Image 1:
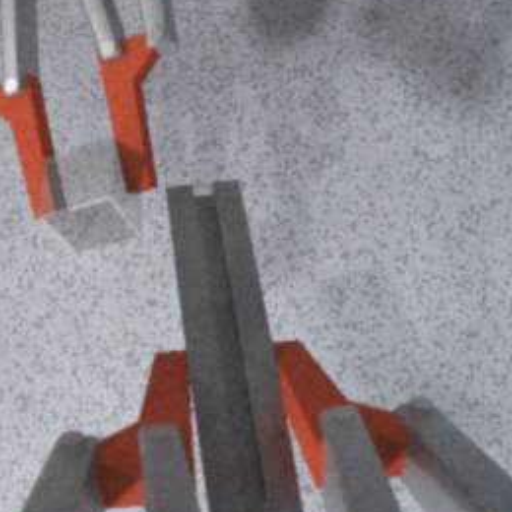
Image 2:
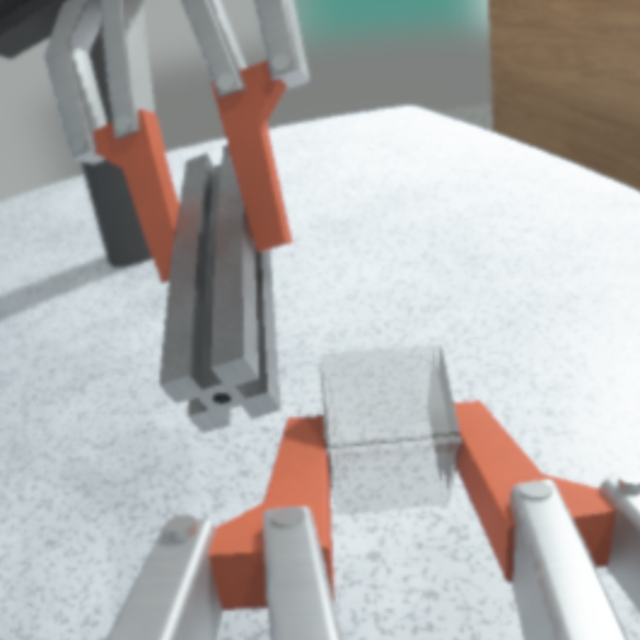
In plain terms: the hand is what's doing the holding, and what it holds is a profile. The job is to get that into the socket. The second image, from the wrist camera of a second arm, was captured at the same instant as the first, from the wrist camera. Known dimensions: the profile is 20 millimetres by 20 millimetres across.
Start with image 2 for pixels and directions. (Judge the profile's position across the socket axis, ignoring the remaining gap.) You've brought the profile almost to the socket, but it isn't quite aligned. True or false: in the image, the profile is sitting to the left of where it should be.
True
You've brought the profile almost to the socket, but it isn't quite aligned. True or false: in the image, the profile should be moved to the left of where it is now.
False
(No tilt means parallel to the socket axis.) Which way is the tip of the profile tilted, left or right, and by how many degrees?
Right, 3 degrees
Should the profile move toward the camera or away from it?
toward
